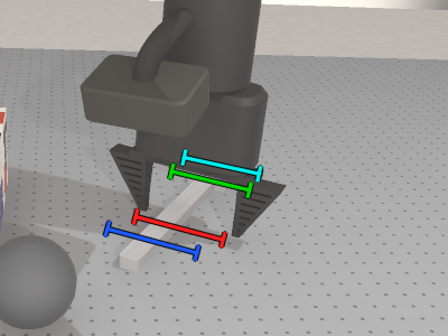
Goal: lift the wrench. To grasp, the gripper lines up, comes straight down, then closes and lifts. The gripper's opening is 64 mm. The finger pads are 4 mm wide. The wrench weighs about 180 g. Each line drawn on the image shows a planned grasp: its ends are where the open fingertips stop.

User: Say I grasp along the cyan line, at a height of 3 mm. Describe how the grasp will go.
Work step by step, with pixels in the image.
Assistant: Open fingertips: (184, 157) and (259, 173)
Way in: clear.
Between the pads: nothing. They close 4 mm to the side of it.
Answer: The fingers miss it, and close on air.
